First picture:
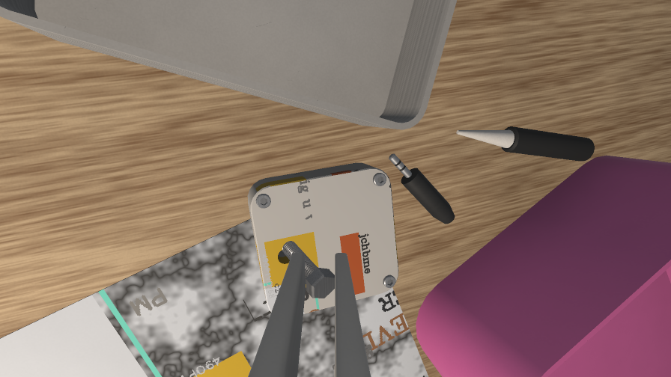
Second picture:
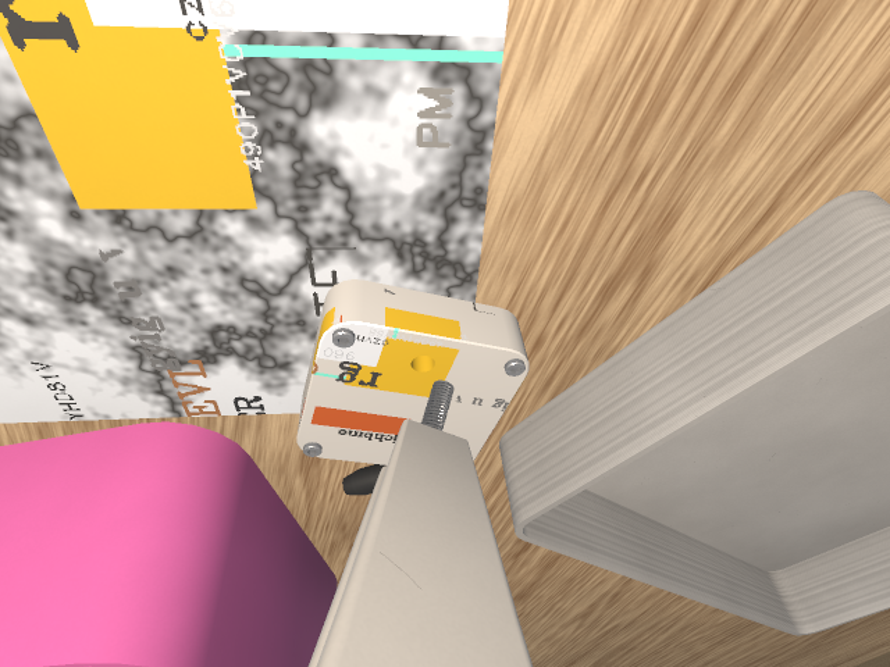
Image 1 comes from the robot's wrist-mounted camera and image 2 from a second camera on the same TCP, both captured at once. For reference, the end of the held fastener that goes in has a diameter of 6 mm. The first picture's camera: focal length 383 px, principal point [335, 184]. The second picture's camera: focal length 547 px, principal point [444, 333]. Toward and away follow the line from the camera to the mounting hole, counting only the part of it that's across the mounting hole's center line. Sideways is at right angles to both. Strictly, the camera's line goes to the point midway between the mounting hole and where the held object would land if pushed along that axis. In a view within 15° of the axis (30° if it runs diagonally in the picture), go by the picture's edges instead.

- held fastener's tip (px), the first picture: [288, 247]
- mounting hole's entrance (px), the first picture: [285, 256]
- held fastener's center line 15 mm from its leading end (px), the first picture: [306, 267]
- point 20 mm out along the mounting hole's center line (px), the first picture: [294, 276]
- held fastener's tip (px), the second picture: [443, 385]
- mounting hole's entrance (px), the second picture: [422, 363]
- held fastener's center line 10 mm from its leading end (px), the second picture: [434, 418]
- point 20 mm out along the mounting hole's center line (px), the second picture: [427, 422]
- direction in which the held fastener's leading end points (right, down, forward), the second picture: [0.24, -0.77, 0.59]
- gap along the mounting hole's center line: 6 mm
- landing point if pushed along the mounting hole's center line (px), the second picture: [442, 370]
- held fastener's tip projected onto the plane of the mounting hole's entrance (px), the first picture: [286, 242]

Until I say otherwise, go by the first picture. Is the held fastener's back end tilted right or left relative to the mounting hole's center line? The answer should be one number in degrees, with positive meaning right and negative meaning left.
10

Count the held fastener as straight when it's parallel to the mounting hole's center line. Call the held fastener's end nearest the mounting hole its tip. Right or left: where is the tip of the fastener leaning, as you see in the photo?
left

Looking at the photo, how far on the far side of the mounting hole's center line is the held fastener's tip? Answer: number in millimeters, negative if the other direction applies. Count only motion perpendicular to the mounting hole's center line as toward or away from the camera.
-5

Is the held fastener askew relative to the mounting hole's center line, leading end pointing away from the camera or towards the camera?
towards

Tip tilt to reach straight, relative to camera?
18° away from the camera.
